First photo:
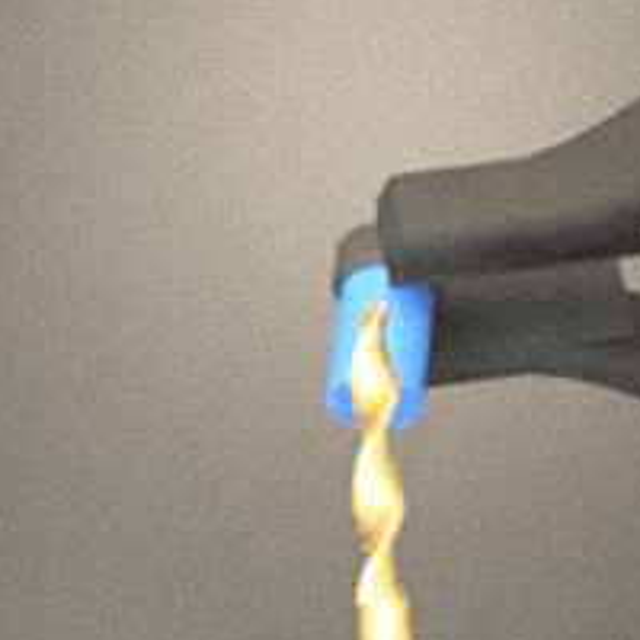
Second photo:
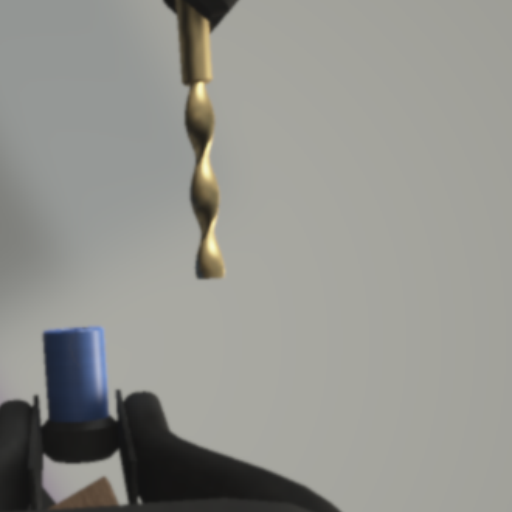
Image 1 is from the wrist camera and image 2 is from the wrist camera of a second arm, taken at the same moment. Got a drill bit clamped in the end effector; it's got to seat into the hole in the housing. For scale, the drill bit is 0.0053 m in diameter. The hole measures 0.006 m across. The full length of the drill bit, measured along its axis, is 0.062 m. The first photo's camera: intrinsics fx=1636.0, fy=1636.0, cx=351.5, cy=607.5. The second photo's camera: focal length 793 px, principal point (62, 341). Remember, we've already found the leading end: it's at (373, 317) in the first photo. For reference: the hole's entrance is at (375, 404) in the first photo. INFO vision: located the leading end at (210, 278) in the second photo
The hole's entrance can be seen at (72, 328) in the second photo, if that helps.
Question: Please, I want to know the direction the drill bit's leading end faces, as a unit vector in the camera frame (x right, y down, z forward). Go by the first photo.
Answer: [-0.02, -0.89, 0.46]
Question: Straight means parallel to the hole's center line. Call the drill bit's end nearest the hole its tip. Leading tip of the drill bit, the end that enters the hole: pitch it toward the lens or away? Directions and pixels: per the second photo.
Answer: Toward the lens
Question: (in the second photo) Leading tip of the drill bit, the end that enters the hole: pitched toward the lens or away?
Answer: Away
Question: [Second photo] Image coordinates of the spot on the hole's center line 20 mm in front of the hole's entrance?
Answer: (65, 220)
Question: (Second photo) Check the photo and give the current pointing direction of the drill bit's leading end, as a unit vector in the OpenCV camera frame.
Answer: [0.10, 0.98, 0.18]
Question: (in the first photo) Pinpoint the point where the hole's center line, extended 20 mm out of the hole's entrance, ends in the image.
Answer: (358, 546)
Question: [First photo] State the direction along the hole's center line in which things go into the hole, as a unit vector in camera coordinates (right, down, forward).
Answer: [0.10, -0.87, 0.48]
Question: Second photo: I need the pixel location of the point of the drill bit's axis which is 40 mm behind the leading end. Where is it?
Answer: (194, 48)
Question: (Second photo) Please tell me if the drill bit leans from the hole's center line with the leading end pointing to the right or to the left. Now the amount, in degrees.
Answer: right, 1°
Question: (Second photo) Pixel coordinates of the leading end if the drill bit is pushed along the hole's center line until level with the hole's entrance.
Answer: (212, 319)
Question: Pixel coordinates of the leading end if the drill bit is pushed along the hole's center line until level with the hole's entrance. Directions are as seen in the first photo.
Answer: (381, 260)
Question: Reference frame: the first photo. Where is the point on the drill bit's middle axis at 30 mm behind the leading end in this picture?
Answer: (382, 571)
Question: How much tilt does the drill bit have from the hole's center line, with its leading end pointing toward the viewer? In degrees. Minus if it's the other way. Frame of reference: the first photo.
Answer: 1
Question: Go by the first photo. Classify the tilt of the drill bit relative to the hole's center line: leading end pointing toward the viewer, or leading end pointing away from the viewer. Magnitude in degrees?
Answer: toward, 1°
